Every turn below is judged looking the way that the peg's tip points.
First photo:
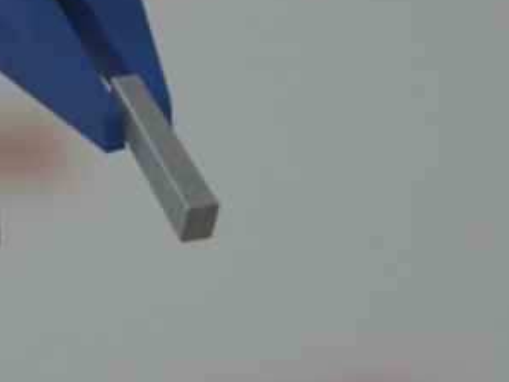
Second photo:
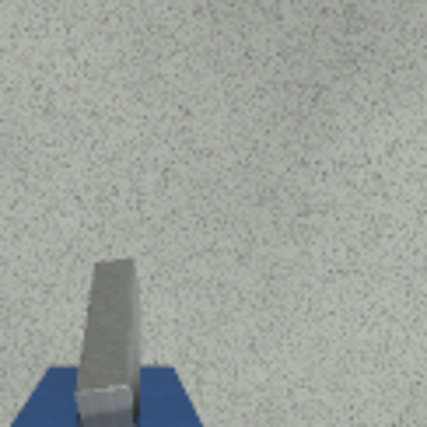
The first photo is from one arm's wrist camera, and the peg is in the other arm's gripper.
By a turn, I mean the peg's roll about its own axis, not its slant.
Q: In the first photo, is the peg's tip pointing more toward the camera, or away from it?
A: toward
